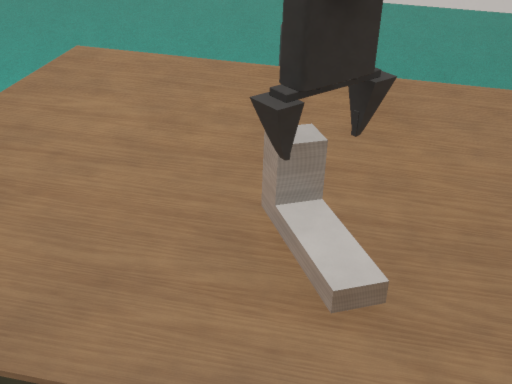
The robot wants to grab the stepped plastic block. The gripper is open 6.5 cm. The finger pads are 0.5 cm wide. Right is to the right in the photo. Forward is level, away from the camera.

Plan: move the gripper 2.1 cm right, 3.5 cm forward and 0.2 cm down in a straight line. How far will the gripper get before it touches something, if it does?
About 1.6 cm
